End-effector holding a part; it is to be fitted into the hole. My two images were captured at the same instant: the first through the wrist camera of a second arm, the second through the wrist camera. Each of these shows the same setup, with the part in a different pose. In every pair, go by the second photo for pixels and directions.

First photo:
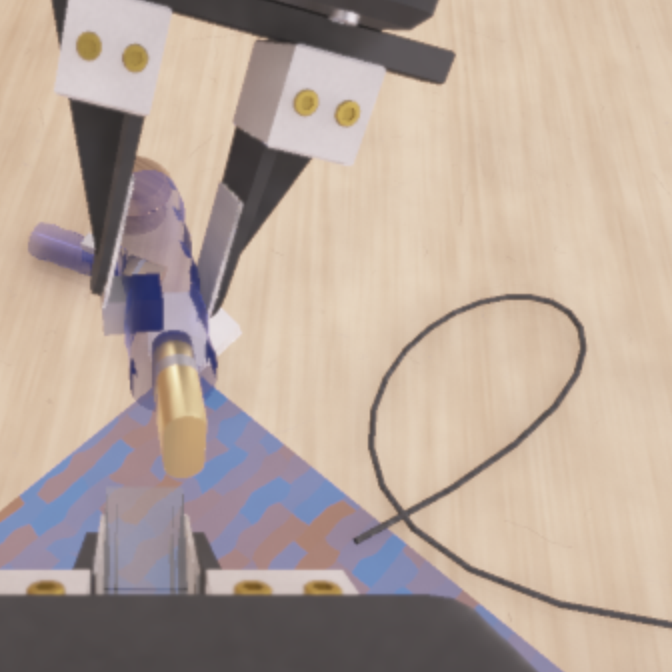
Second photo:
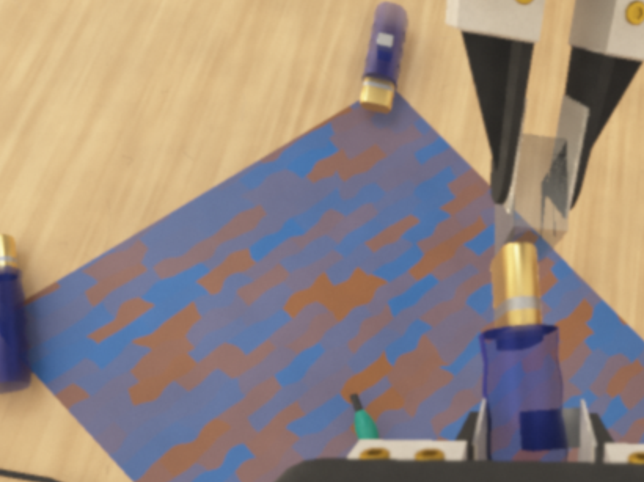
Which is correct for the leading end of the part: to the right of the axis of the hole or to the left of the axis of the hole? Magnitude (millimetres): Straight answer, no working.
Left, 4 mm
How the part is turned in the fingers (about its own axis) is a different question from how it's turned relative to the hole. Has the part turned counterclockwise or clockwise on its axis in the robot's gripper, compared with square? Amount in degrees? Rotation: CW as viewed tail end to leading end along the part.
Clockwise, 16 degrees
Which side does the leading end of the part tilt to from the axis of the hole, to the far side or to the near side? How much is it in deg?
Near side, 3 degrees
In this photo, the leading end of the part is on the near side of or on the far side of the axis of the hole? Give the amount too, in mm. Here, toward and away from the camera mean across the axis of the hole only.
Near side, 15 mm
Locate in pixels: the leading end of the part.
(512, 254)

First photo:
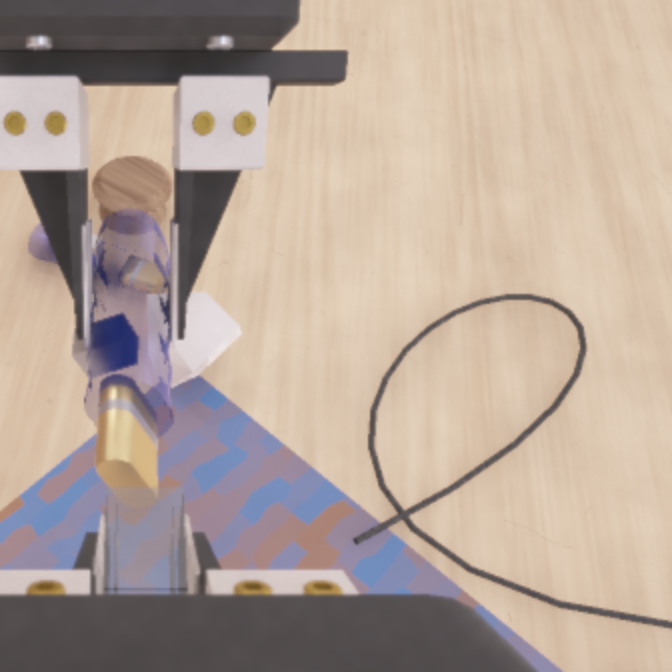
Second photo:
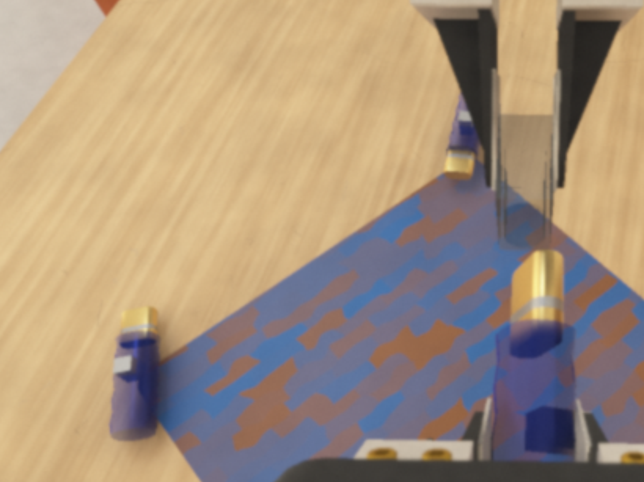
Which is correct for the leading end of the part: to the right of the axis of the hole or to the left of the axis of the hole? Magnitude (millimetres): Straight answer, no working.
Right, 3 mm
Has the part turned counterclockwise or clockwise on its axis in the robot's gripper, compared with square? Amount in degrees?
Clockwise, 25 degrees
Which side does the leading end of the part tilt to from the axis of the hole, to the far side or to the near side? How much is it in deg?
0 degrees
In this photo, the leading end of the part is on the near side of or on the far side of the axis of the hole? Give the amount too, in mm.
Far side, 2 mm
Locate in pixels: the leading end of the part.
(537, 266)

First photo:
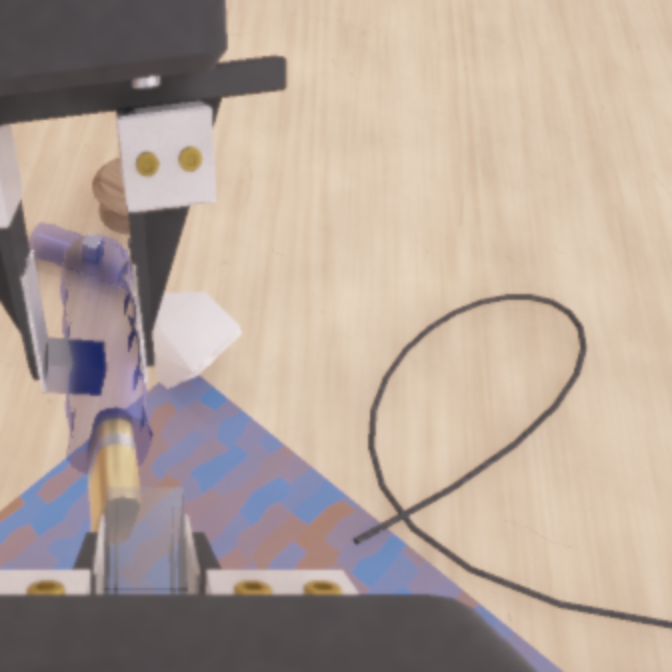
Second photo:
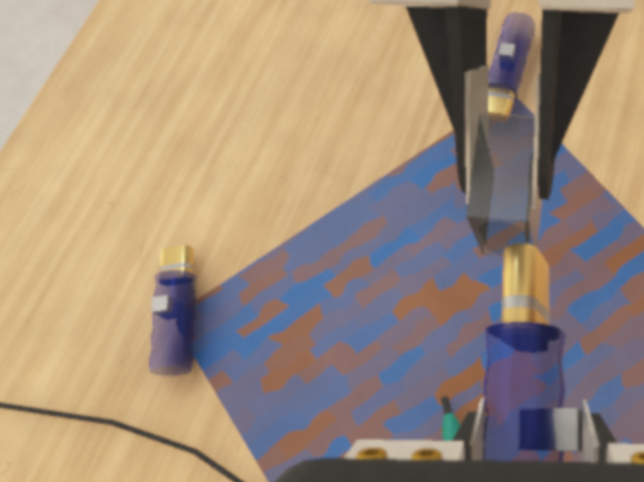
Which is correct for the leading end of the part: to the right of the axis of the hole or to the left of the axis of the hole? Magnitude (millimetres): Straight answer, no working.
Right, 6 mm
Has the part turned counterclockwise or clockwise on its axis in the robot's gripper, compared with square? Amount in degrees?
Counterclockwise, 16 degrees
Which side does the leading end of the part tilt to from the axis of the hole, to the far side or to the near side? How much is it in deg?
Far side, 1 degree
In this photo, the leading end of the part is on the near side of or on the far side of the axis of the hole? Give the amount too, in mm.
Far side, 3 mm
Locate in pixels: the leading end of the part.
(527, 257)

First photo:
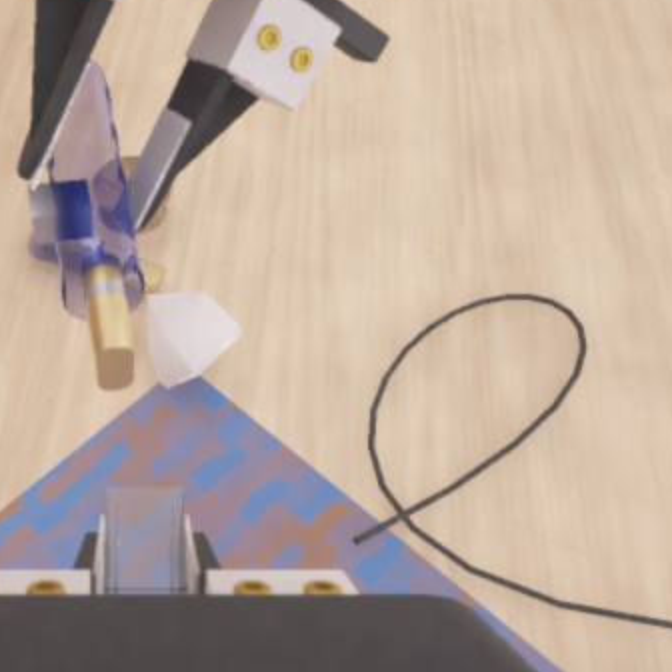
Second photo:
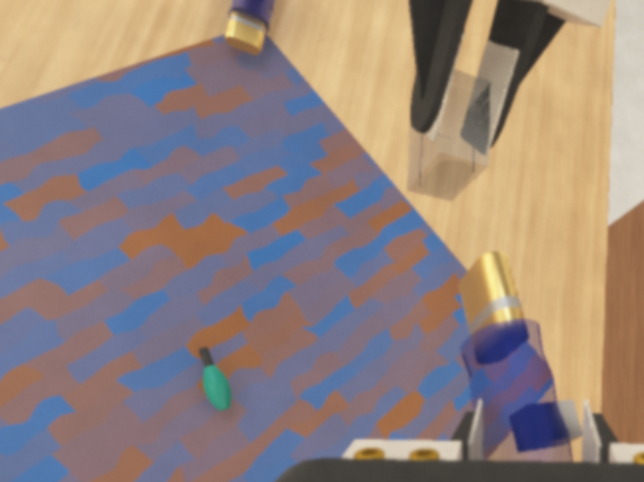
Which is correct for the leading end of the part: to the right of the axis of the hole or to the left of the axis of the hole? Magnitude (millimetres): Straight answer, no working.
Right, 10 mm
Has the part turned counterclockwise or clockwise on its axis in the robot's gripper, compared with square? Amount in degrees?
Clockwise, 29 degrees
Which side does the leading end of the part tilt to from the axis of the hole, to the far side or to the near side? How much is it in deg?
Far side, 10 degrees
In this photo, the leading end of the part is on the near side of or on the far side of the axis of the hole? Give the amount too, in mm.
Near side, 9 mm
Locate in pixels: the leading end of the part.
(482, 270)

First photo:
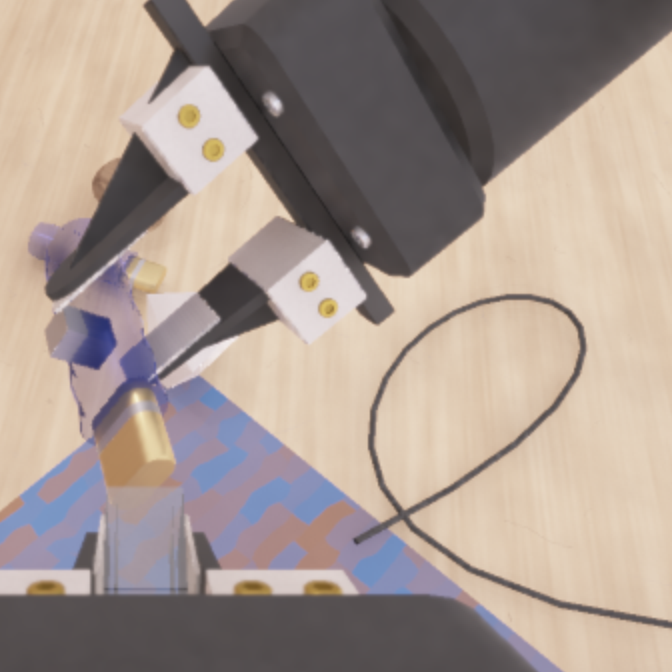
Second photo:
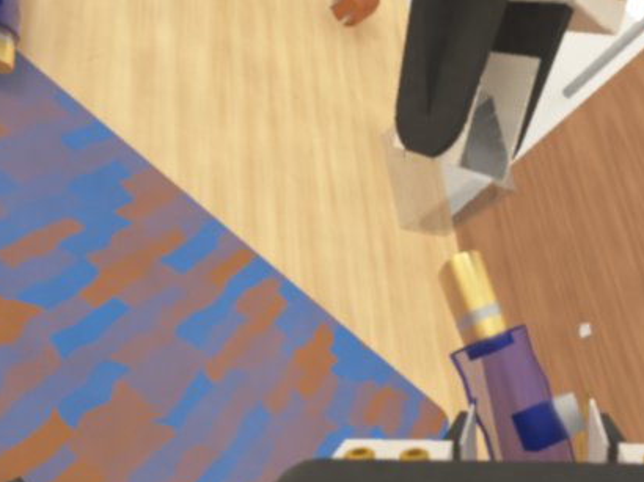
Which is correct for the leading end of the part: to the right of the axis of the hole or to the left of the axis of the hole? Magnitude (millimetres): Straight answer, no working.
Left, 3 mm
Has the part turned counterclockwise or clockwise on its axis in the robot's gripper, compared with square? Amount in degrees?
Clockwise, 20 degrees
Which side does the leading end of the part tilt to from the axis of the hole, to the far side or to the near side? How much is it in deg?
Near side, 9 degrees
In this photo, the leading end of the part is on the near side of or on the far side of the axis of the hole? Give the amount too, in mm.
Far side, 3 mm
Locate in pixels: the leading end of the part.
(456, 263)

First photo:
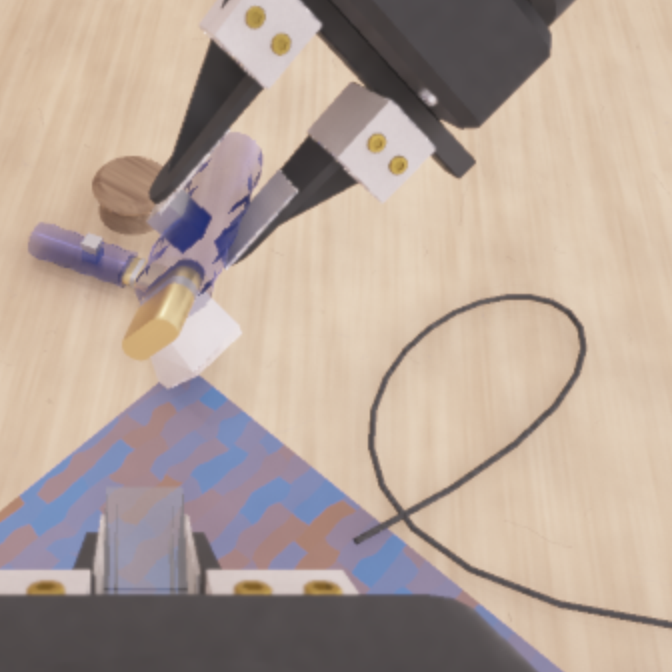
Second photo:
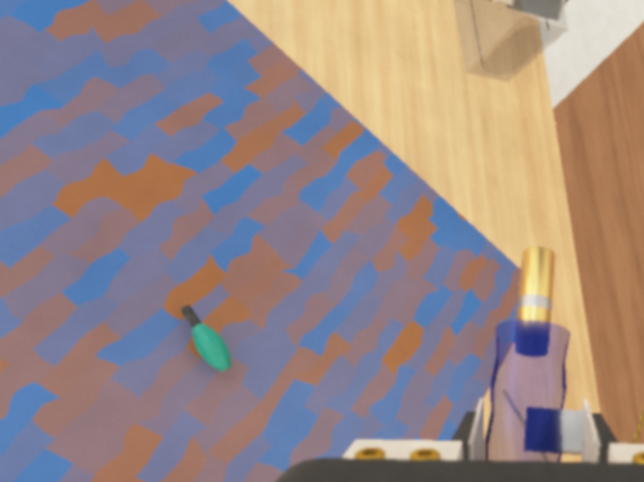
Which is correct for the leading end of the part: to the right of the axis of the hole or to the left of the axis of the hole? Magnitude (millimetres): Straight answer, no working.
Left, 4 mm
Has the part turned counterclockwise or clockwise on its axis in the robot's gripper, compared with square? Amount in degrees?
0 degrees
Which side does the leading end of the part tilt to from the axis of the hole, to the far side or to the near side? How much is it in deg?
Far side, 14 degrees
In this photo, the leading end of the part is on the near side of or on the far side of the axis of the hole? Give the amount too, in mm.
Far side, 2 mm
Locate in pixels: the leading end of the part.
(538, 262)
